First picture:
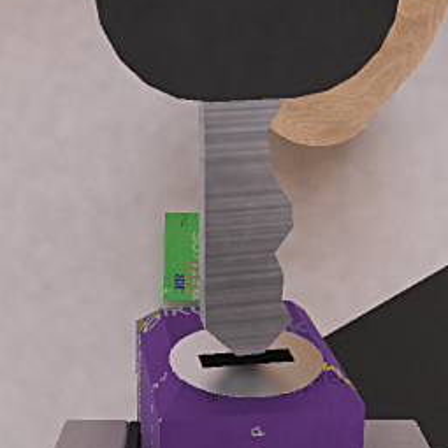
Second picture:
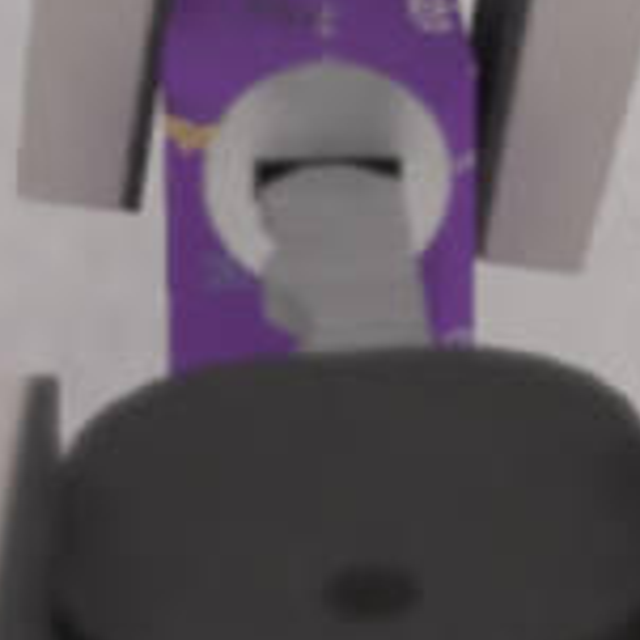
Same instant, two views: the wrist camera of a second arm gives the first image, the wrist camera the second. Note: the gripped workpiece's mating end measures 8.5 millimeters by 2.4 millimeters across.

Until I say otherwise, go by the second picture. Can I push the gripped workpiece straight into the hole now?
No. Roll the gripped workpiece 2.4° clockwise, as seen from its tail end. Then push it straight in.
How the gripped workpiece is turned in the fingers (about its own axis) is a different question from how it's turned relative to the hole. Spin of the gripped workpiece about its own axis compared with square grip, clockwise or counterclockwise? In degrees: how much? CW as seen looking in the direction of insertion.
counterclockwise, 2.3°
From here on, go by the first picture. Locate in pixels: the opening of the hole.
(246, 358)
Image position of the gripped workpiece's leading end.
(247, 348)
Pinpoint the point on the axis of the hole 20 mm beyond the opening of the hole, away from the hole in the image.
(250, 153)
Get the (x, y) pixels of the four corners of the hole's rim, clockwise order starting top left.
(197, 355), (288, 348), (295, 361), (202, 368)
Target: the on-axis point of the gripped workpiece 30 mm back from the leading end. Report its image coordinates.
(249, 32)
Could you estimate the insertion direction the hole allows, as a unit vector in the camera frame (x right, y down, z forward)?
[-0.01, 0.97, 0.23]
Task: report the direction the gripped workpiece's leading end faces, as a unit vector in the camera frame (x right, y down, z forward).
[0.00, 0.97, 0.25]
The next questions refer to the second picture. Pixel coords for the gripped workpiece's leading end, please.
(326, 185)
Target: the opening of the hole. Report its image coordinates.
(327, 179)
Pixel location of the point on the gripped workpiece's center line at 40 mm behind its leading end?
(365, 558)
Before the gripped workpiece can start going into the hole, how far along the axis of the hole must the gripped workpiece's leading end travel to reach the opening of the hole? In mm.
1.0 mm
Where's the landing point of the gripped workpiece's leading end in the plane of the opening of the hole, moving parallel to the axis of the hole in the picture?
(326, 178)
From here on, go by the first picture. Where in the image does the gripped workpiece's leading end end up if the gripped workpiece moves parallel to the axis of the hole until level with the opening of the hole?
(246, 358)
